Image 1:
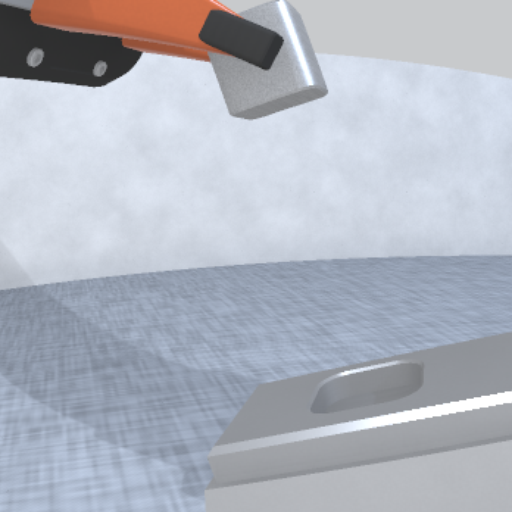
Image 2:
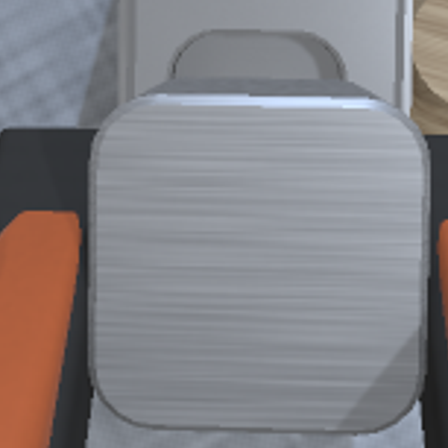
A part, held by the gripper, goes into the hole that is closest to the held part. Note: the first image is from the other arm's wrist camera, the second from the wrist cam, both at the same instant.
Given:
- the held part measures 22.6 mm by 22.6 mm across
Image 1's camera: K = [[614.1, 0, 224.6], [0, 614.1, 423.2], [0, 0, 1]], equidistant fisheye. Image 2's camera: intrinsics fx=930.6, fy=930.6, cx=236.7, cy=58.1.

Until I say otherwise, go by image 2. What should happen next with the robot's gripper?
It's lined up and straight, so push it straight in.
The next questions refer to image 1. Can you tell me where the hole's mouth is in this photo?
(366, 384)
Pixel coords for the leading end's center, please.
(281, 104)
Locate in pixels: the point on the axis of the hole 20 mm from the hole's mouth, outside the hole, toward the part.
(347, 313)
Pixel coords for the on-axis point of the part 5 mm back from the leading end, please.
(275, 86)
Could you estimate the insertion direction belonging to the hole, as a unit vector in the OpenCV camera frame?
[0.32, 0.90, 0.31]
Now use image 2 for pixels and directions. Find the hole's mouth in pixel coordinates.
(255, 120)
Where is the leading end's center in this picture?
(259, 202)
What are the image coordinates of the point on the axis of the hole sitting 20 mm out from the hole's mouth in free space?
(254, 134)
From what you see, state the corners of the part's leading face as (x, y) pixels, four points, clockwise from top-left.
(143, 82), (379, 86), (374, 321), (140, 315)
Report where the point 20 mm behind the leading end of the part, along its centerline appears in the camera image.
(257, 256)
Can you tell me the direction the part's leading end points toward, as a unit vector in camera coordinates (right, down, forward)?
[0.03, -0.03, 1.00]
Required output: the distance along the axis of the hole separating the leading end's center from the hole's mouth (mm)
75.5 mm
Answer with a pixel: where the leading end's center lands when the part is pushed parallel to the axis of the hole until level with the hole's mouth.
(260, 119)
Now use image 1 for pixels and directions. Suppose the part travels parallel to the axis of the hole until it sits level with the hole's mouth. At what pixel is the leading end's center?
(367, 385)
